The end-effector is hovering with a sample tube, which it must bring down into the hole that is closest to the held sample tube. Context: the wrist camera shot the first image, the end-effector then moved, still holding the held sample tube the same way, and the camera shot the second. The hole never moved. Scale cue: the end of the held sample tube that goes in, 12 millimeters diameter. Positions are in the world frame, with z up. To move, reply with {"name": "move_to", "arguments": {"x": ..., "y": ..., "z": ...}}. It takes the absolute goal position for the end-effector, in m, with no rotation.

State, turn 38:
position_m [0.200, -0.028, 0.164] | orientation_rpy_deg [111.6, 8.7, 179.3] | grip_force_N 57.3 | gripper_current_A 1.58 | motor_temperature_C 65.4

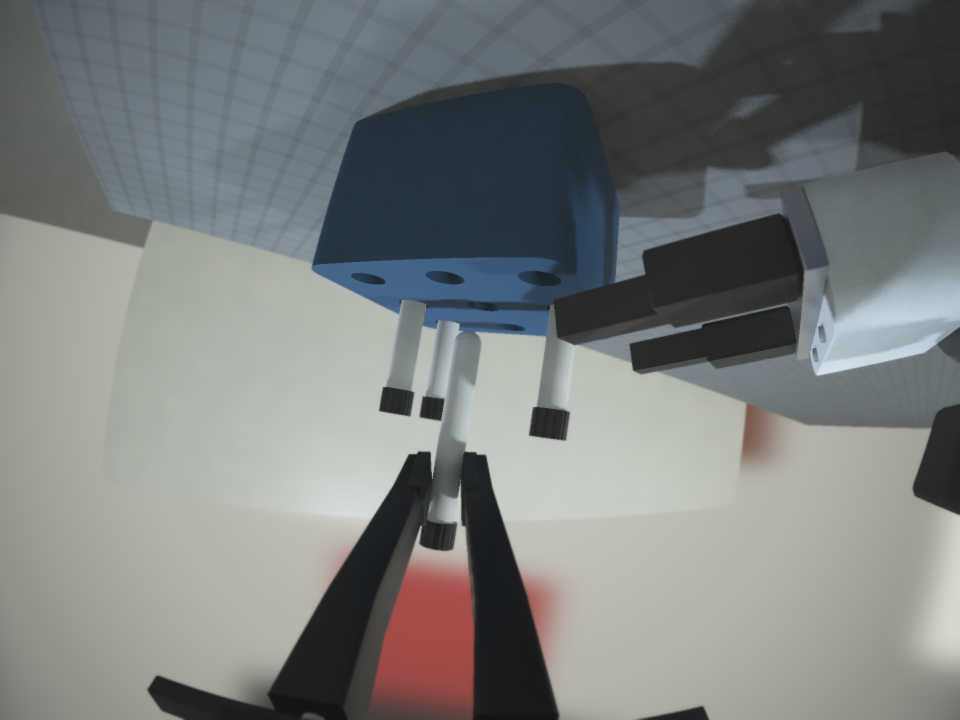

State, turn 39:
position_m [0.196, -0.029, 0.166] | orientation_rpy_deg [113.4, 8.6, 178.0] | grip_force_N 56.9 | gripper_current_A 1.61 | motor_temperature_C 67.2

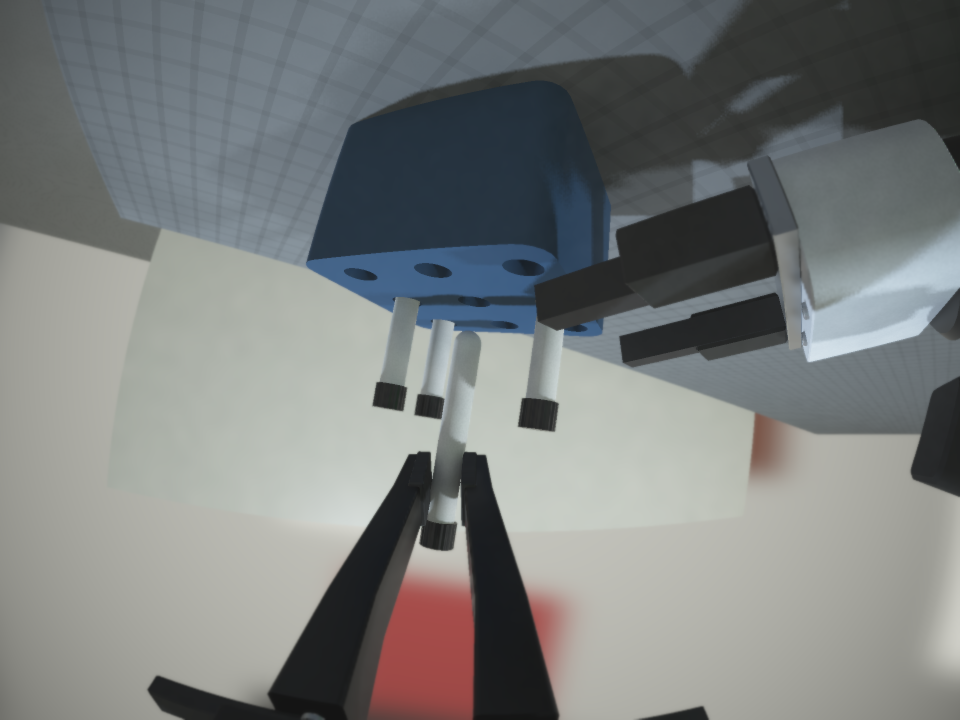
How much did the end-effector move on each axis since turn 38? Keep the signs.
[-0.004, -0.001, 0.002]
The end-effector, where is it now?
[0.196, -0.029, 0.166]
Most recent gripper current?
1.61 A
